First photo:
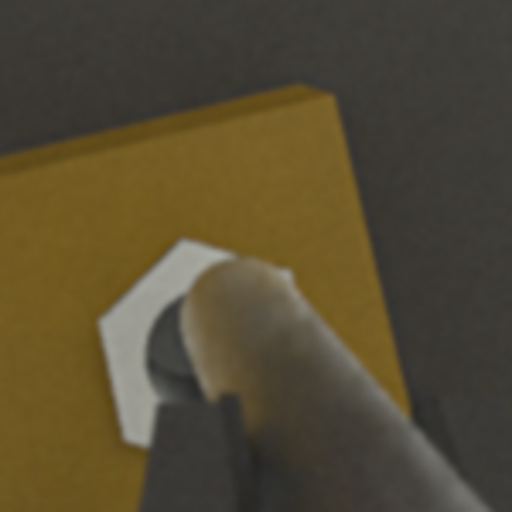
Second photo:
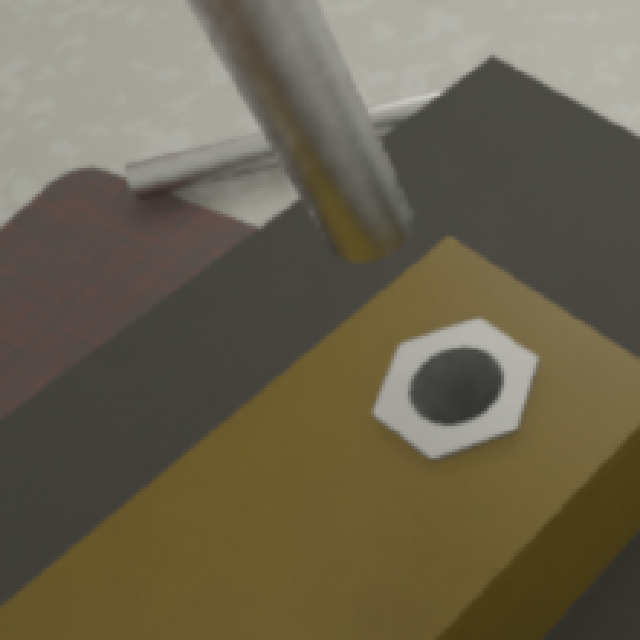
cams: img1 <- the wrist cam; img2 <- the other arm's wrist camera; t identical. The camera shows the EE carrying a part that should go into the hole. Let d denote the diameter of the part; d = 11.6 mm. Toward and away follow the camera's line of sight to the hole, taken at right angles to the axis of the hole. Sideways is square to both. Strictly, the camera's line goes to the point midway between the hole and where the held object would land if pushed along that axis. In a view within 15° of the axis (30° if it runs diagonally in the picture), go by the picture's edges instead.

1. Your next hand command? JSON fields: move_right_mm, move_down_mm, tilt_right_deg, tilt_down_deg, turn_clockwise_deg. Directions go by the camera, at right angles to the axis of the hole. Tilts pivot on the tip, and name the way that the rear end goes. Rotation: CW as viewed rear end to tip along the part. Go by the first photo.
{"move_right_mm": -0.6, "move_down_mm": 8.5, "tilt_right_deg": 0, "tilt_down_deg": 0, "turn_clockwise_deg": 0}
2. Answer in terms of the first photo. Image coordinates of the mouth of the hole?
(208, 355)
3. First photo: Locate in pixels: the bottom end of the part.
(240, 319)
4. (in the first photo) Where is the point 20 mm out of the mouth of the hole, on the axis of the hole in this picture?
(227, 395)
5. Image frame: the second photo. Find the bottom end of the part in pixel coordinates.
(370, 227)
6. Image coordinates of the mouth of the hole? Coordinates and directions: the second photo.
(456, 385)
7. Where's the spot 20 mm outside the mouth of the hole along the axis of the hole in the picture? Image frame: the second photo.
(415, 303)
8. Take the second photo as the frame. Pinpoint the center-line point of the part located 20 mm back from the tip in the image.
(309, 108)
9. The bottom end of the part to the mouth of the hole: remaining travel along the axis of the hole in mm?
27.4 mm
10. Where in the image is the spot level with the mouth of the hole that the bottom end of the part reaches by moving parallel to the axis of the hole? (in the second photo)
(431, 347)
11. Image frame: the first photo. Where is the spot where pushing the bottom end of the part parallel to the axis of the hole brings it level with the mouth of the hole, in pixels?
(213, 275)
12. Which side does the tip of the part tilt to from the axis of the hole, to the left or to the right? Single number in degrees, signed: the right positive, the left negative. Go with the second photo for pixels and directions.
0
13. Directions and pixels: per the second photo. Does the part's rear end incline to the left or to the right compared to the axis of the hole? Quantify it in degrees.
0 degrees
